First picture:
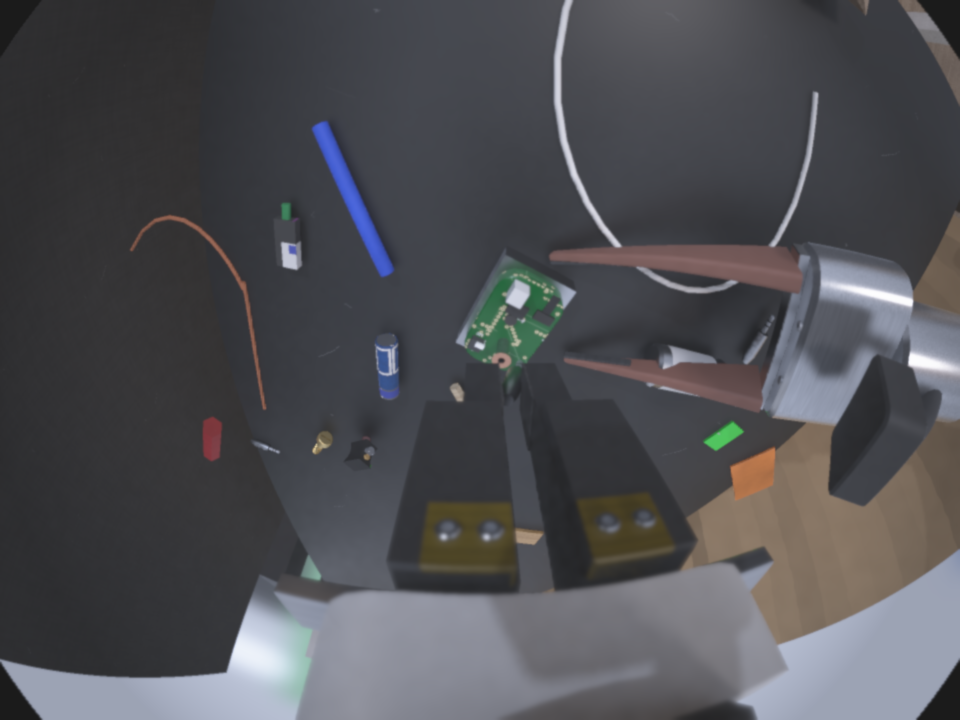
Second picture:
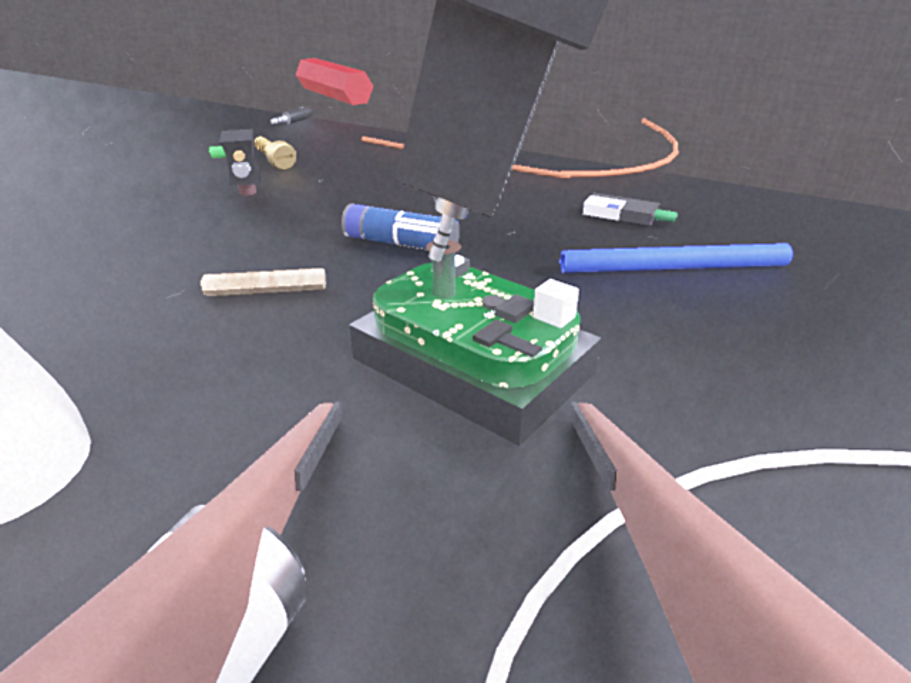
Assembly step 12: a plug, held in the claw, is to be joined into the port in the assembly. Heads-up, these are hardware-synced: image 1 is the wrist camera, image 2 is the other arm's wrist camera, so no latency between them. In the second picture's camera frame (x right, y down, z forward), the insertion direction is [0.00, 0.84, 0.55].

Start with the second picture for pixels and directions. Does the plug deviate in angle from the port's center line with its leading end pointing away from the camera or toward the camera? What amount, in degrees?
2.6° toward

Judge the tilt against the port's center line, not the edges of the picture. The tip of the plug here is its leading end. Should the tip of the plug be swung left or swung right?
It should be swung right.

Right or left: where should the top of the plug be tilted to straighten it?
left

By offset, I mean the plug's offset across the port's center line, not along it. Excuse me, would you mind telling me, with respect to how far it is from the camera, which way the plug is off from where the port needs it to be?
Too near the camera

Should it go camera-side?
No.
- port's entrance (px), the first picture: (501, 360)
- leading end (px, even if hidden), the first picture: (520, 362)
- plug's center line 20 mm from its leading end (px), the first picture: (514, 379)
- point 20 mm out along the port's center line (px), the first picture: (498, 388)
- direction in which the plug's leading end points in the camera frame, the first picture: [0.24, -0.37, 0.89]
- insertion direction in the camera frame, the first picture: [0.12, -0.64, 0.75]
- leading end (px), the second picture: (434, 259)
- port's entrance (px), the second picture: (443, 246)
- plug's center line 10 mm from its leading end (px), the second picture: (445, 225)
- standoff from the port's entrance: 0.5 mm
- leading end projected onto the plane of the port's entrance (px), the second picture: (434, 261)
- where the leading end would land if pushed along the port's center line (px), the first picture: (520, 362)
